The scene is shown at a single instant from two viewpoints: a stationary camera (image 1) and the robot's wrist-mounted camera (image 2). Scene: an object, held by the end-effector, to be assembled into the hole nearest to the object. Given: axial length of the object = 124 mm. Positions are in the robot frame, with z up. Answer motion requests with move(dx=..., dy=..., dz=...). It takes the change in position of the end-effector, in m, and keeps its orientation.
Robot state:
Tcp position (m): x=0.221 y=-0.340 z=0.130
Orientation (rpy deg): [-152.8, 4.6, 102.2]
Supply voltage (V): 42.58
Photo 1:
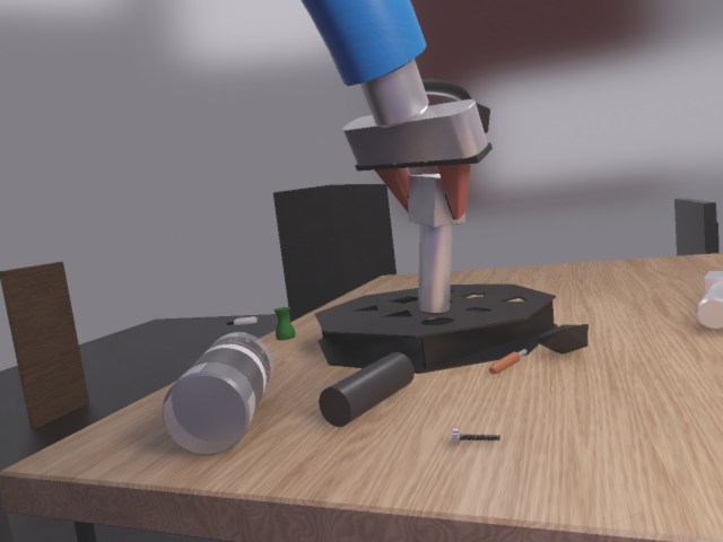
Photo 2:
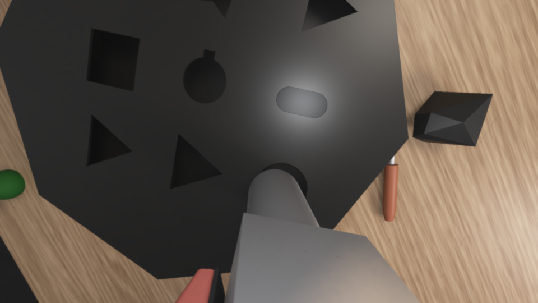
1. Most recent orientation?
[-152.8, 4.6, 102.2]
